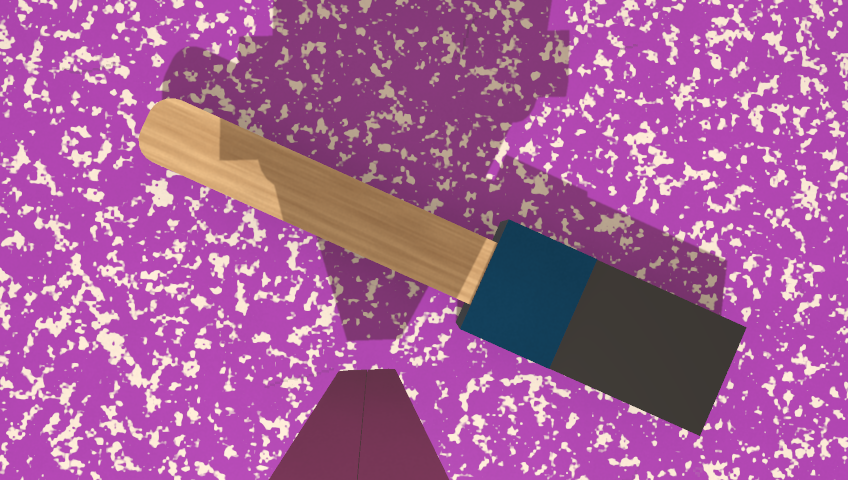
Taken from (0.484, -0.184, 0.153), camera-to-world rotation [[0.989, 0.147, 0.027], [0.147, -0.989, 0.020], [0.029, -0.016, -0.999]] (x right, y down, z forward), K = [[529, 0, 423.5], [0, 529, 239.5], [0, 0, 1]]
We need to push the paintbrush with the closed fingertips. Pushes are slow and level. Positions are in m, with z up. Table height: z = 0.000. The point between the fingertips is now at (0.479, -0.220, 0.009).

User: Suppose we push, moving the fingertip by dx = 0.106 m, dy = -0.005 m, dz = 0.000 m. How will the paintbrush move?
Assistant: It slides along with almost no turn.
